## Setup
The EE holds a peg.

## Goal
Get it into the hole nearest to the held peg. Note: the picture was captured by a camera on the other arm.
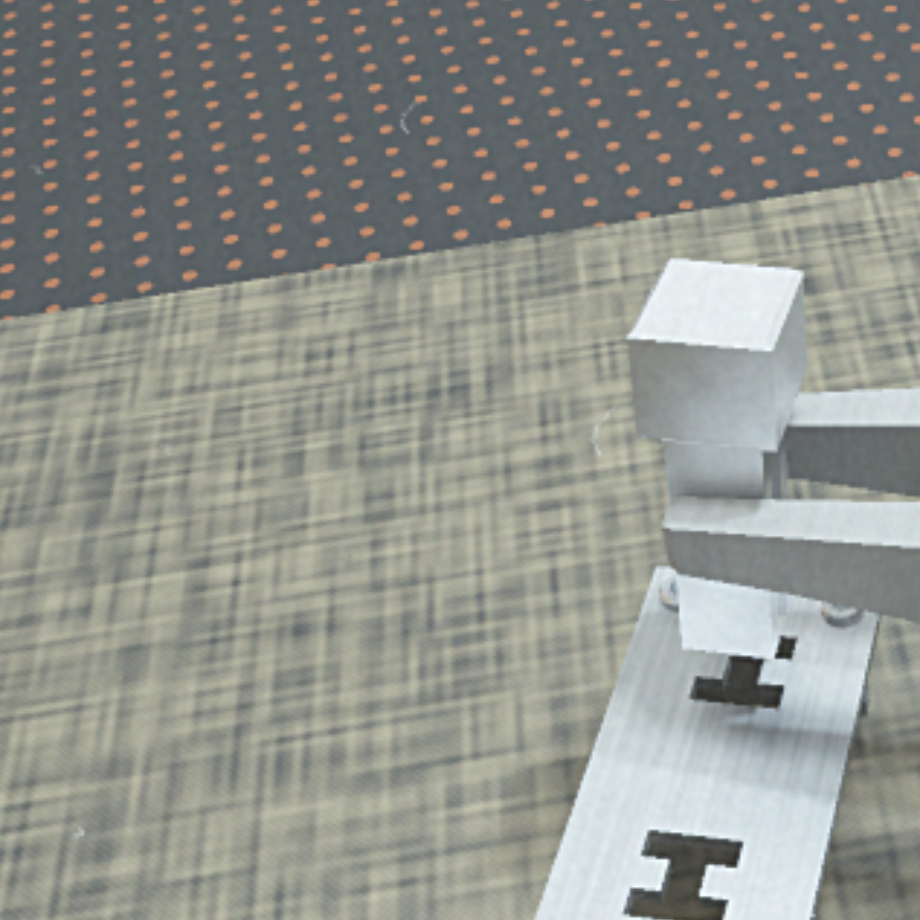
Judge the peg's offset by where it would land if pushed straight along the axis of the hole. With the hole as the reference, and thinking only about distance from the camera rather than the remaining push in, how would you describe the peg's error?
Further from the camera than the target
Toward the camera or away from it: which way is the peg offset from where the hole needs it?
Away
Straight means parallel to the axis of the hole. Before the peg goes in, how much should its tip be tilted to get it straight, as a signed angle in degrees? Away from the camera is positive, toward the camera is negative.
+6°
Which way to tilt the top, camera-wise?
Toward the camera.
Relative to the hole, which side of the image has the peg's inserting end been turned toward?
Left
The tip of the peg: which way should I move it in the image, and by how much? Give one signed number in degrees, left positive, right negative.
-4°
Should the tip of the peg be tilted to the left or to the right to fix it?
The tip should be tilted to the right.
